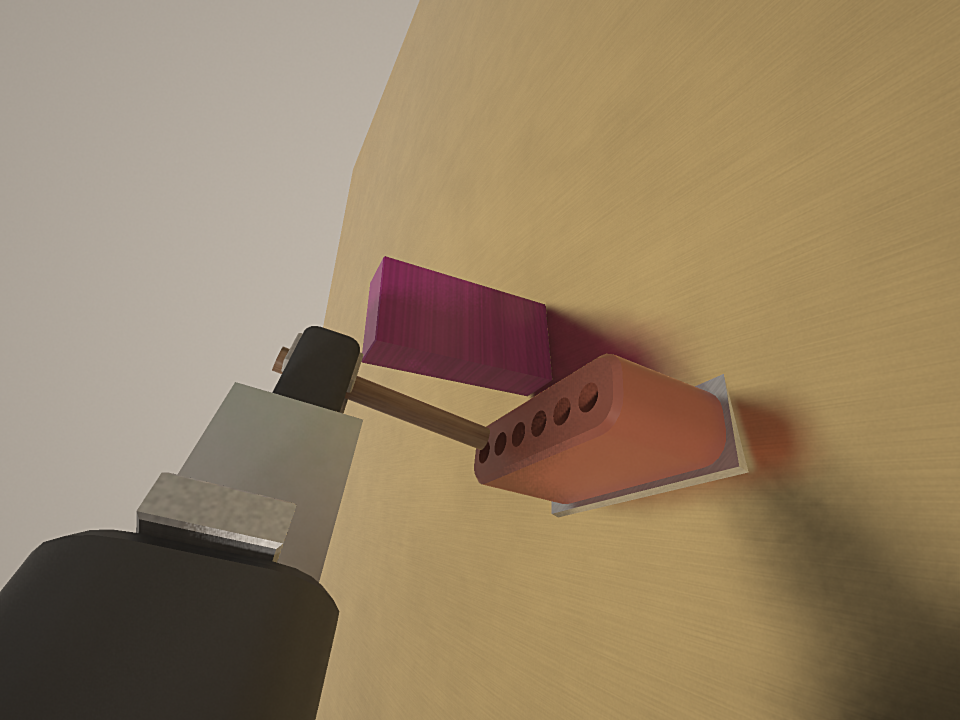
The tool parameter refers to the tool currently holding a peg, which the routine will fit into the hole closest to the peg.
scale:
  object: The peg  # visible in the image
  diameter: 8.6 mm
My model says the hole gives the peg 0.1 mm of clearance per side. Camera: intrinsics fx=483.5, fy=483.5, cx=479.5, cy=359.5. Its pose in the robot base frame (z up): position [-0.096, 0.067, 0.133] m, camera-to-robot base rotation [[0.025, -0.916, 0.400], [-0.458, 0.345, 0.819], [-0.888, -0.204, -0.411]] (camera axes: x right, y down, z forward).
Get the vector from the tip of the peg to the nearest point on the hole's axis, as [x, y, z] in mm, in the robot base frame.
[-1.2, -3.1, 0.2]
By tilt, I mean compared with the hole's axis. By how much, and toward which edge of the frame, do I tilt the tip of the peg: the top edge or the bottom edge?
5° toward the top edge
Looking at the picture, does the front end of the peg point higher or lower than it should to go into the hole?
lower
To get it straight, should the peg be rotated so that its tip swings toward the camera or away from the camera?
Away from the camera
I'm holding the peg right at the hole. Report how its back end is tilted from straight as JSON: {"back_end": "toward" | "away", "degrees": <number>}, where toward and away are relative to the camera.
{"back_end": "away", "degrees": 3}
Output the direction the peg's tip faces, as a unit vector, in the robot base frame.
[-0.22, -0.03, -0.98]
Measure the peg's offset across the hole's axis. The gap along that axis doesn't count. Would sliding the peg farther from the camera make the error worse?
Yes
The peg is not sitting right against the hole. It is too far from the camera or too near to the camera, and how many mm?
Too far from the camera, by 3.3 mm.
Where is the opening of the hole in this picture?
[500, 443]
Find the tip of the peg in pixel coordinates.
[484, 438]
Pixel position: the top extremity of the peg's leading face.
[488, 427]
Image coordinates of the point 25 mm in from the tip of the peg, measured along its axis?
[422, 414]
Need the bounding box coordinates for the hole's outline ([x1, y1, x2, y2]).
[494, 432, 506, 455]
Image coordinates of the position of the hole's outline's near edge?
[505, 445]
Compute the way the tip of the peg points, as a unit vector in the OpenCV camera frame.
[0.87, 0.39, 0.29]
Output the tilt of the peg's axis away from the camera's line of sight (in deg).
69
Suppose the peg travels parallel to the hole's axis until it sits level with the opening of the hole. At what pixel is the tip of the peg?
[496, 442]
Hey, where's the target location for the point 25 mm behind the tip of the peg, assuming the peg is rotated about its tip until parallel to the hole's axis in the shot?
[421, 421]
